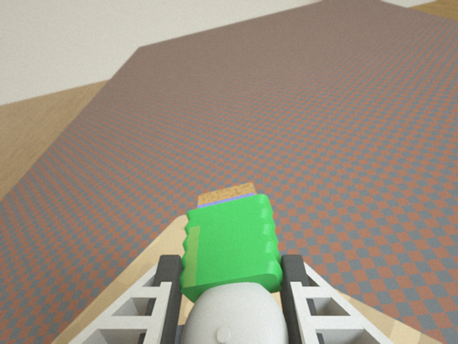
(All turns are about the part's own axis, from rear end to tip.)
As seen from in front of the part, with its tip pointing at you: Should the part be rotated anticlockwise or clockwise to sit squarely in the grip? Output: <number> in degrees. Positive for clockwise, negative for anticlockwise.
-18

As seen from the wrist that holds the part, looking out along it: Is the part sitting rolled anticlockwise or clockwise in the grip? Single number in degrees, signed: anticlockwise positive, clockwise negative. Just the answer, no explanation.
18

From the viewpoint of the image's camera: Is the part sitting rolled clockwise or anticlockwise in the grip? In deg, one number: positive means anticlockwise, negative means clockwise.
18
